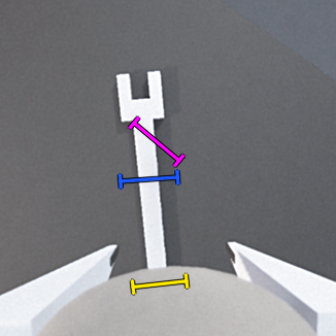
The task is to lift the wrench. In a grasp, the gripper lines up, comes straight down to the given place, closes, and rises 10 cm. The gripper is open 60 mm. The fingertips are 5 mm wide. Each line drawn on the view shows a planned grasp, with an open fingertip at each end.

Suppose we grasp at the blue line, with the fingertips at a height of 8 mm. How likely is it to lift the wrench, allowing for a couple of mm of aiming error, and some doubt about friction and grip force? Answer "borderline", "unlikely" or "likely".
likely
